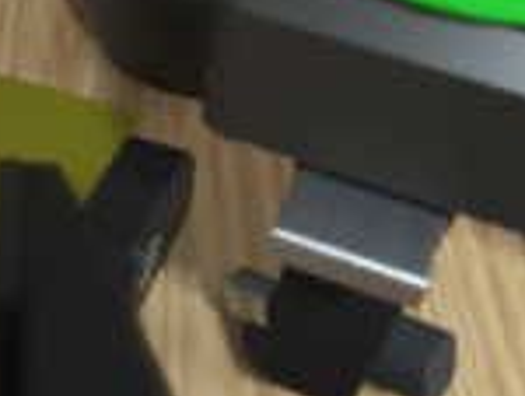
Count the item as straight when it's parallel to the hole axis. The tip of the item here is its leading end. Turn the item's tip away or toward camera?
toward

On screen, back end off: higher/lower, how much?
Lower, 4.4°

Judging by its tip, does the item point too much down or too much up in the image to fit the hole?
up

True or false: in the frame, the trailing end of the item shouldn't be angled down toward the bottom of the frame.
True
